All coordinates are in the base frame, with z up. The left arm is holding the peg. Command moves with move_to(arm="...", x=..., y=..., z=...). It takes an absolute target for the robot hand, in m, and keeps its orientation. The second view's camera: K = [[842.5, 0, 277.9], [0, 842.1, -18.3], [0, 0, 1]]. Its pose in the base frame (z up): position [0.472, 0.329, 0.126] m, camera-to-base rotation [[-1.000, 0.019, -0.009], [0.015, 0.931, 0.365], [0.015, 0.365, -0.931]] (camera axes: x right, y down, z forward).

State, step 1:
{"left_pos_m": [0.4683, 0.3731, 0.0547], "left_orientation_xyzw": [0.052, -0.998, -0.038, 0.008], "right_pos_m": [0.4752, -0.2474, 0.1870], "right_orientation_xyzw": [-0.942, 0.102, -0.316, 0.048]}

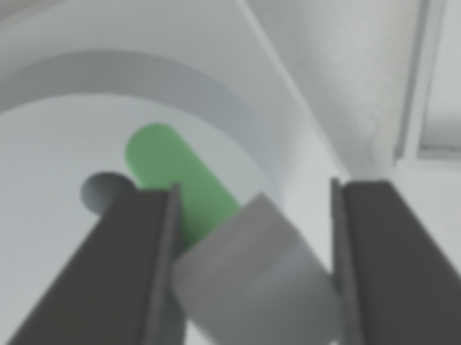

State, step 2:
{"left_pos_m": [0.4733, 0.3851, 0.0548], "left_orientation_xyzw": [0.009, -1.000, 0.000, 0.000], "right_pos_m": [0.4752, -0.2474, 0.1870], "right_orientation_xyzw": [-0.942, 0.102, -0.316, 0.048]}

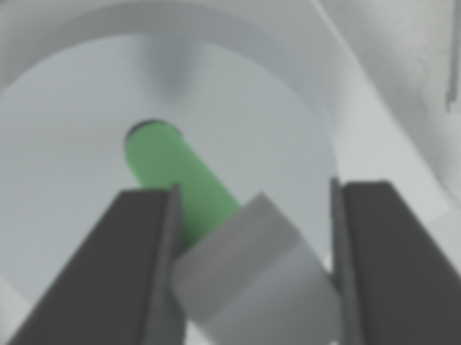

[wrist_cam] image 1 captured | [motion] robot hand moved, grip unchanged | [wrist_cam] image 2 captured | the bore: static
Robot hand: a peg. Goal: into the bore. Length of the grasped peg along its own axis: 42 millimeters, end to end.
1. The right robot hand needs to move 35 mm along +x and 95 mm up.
move_to(arm="right", x=0.5102, y=-0.2474, z=0.2820)
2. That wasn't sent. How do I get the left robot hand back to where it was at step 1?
move_to(arm="left", x=0.4683, y=0.3731, z=0.0547)
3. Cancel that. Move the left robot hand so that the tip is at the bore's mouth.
move_to(arm="left", x=0.4736, y=0.3871, z=0.0510)
